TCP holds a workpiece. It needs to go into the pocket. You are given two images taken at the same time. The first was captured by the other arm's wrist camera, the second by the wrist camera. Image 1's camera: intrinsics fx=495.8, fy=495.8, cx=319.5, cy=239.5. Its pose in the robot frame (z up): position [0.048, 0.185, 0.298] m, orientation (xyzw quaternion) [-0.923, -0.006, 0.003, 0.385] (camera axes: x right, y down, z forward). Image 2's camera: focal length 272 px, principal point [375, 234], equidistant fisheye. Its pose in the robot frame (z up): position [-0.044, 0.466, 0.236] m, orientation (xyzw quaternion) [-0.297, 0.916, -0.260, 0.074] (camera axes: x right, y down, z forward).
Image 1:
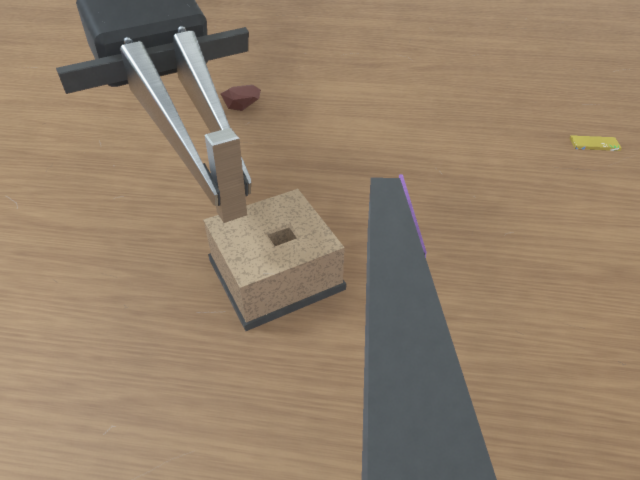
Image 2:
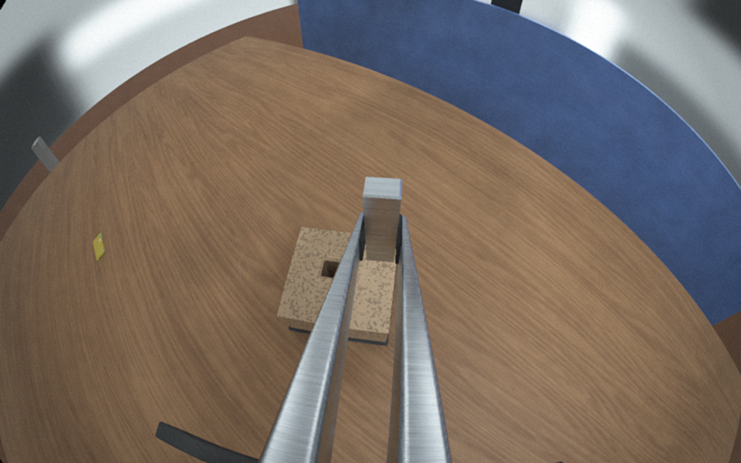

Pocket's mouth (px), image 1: [282, 234]
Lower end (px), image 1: [232, 214]
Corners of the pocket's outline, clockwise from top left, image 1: [267, 233], [289, 225], [297, 236], [274, 244]
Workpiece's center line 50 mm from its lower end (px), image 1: [222, 143]
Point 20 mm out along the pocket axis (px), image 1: [280, 212]
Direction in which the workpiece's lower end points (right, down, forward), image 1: [-0.03, 0.71, 0.70]
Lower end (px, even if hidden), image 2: [380, 253]
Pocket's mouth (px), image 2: [333, 268]
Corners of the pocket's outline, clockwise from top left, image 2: [323, 259], [346, 262], [343, 278], [320, 275]
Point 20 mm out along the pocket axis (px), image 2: [329, 255]
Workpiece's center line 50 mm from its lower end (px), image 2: [382, 194]
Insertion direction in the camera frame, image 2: [-0.02, 0.52, 0.85]
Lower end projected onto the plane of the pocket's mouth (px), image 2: [379, 274]
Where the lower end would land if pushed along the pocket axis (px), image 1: [238, 250]
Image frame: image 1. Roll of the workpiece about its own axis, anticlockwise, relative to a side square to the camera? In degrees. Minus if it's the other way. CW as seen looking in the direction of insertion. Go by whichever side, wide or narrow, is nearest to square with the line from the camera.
18
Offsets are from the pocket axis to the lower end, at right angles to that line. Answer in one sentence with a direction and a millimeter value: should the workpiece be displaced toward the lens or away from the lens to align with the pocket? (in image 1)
It should be displaced 9.5 mm away from the lens.
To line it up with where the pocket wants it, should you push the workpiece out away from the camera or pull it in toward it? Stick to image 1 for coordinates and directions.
Push out
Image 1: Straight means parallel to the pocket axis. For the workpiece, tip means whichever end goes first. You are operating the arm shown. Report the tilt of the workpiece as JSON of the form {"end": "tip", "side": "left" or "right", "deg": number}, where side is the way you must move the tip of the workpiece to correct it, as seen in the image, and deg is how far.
{"end": "tip", "side": "right", "deg": 2}
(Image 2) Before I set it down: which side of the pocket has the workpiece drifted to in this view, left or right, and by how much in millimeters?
Right, 29.8 millimeters
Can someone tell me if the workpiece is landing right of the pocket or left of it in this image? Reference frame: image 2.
It's landing right of it.
